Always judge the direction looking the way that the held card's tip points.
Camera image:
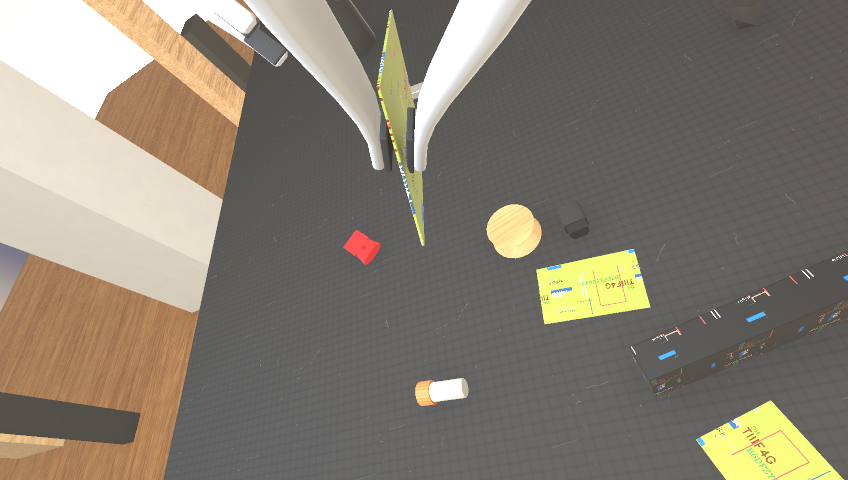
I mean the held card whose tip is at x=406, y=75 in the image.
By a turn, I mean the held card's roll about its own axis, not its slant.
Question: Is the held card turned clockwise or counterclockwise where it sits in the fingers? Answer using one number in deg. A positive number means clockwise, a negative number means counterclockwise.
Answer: -14

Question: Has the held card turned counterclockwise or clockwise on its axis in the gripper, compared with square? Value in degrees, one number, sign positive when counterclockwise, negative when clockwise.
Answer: 14
